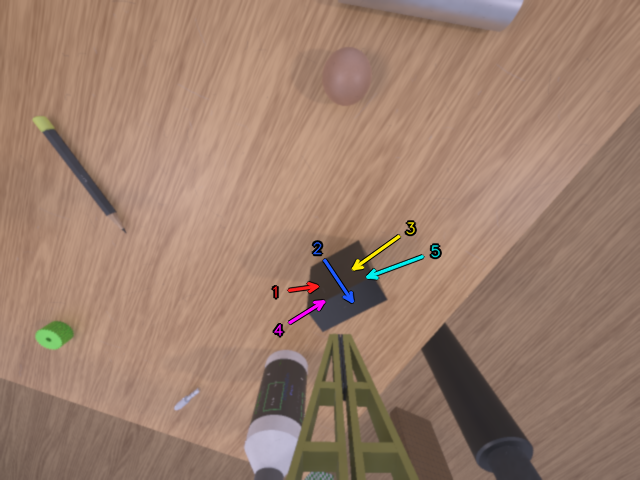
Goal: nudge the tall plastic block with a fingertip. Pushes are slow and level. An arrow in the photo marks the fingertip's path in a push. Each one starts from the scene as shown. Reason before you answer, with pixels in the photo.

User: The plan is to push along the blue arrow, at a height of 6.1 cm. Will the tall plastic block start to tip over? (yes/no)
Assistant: Center of mass: (342, 280)
Path: (324, 260) to (352, 301)
The push is 6.1 cm up, and the edge of the base is 1.4 cm past the center of mass.
Tipping takes table friction over about 0.2, and most tables have more.
Answer: yes

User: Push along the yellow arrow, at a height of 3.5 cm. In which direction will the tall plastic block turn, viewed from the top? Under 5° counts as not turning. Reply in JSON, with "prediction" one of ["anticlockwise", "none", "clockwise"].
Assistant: Center of mass: (342, 280)
Path: (398, 236) to (353, 268)
The line of the push goes through the center of mass.
That leaves almost no lever to turn it.
Answer: {"prediction": "none"}
